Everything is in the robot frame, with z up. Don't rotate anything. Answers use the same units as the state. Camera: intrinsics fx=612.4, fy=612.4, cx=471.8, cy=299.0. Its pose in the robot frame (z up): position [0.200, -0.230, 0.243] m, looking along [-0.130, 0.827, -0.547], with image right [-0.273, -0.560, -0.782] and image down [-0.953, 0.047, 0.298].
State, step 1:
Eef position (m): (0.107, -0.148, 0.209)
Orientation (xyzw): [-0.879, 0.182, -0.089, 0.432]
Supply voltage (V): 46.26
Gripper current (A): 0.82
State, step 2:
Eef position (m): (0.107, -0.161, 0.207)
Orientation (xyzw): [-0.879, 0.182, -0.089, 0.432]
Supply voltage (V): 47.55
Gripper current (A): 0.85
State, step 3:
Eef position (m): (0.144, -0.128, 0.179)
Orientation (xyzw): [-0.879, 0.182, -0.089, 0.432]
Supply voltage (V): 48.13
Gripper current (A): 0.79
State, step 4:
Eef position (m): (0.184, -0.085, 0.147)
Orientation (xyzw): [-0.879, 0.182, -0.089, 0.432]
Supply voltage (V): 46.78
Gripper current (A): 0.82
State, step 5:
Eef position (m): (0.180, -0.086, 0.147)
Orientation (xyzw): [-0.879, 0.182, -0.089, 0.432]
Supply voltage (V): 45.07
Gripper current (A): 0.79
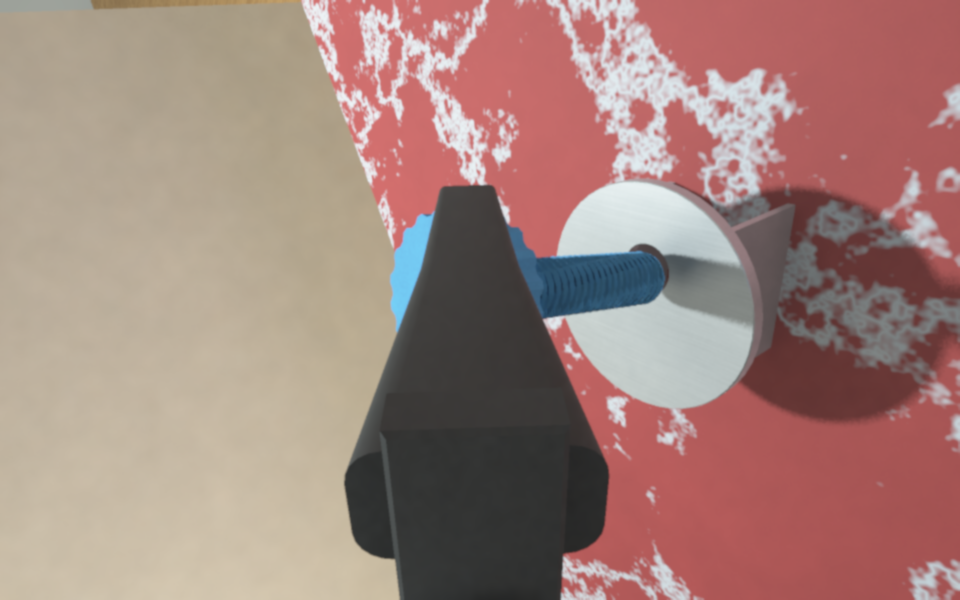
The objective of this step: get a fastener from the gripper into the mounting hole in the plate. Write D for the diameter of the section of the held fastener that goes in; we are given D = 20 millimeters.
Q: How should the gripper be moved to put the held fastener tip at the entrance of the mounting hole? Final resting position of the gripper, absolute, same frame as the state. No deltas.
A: (0.181, -0.080, 0.137)

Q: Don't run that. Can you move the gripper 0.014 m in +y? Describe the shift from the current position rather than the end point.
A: (0.000, 0.014, 0.000)

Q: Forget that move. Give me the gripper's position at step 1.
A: (0.107, -0.148, 0.209)
